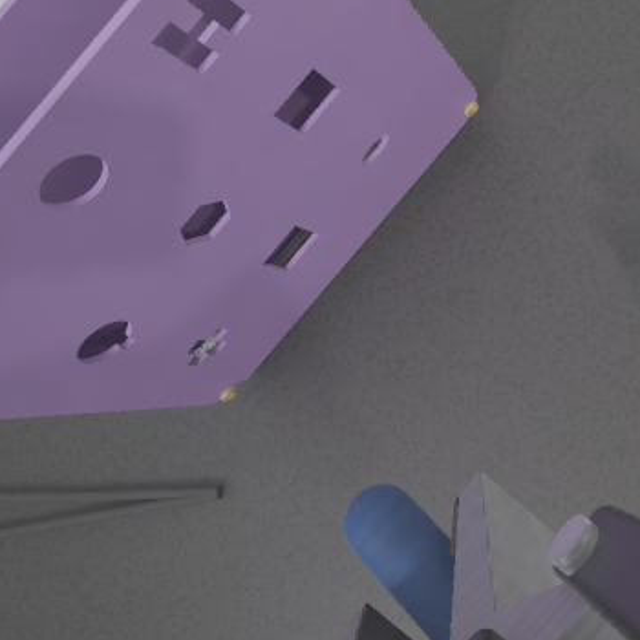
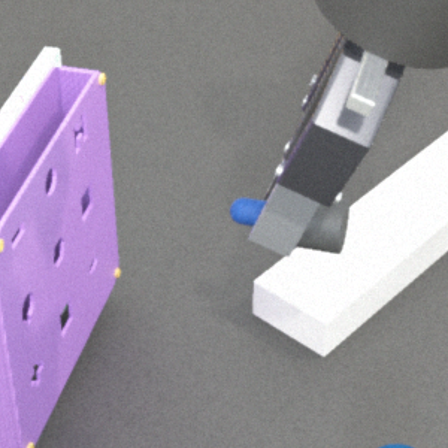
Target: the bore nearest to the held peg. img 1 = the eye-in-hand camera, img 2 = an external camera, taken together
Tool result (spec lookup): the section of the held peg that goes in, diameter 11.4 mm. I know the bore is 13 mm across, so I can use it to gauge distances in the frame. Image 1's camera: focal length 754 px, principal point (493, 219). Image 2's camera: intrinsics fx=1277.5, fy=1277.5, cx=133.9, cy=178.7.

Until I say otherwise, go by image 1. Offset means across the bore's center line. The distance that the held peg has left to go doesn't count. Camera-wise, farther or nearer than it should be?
Nearer
